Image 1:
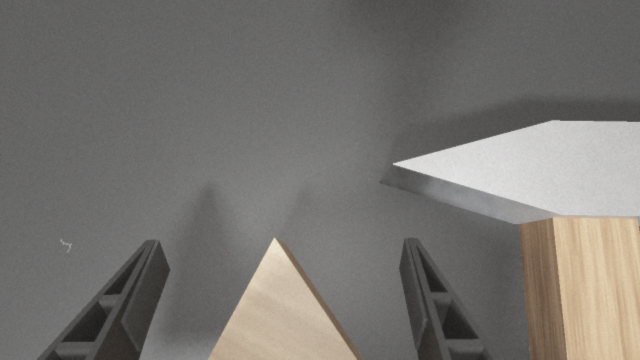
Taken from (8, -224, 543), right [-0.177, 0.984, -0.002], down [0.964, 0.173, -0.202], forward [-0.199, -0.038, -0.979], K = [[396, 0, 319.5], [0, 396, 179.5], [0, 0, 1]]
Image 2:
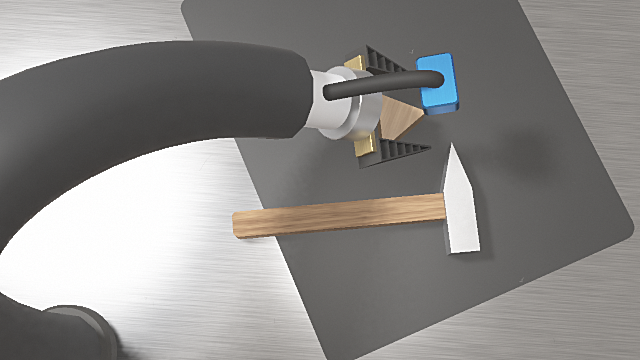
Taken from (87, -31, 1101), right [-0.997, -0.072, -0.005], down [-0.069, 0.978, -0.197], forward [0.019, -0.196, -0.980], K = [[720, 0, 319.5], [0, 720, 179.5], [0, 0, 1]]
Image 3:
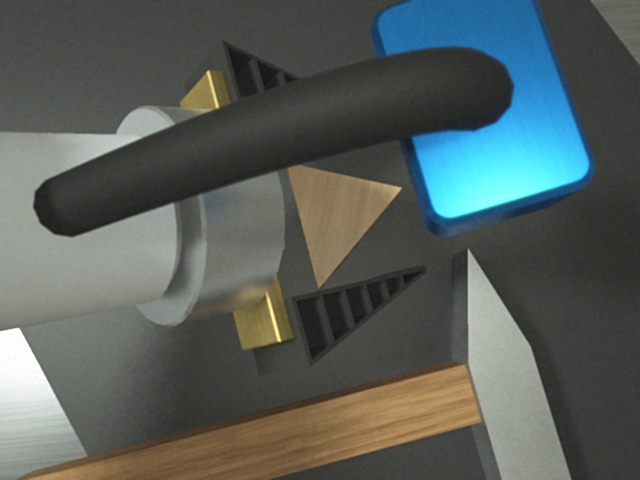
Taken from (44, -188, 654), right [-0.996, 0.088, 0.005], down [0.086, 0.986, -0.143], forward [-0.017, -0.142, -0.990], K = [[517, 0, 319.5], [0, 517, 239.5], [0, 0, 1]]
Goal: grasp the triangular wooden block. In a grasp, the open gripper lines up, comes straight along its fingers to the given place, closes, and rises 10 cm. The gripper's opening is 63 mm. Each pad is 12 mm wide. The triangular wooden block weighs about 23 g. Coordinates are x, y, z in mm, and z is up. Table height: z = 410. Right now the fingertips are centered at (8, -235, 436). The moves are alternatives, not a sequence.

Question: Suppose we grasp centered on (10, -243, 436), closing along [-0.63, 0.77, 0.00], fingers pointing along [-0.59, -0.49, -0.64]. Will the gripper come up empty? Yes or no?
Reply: Yes

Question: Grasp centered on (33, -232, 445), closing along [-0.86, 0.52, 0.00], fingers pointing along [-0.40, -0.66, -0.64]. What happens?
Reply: It slips out as the fingers close.
